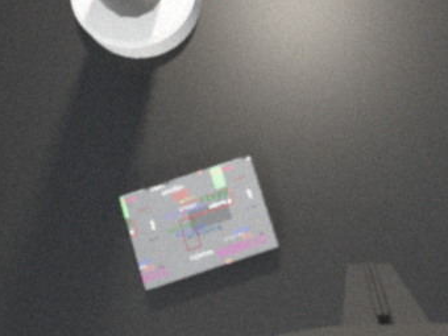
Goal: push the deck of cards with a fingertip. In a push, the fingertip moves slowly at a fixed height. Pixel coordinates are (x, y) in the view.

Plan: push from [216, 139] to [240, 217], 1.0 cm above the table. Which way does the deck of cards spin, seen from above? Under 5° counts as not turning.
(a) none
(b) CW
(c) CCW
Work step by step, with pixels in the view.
In the view, it goes mostly down.
The center of mass is at [201, 222].
The push's line passes right of the center of mass.
Pushing down, right of the center of mass, turns it clockwise.
Answer: b
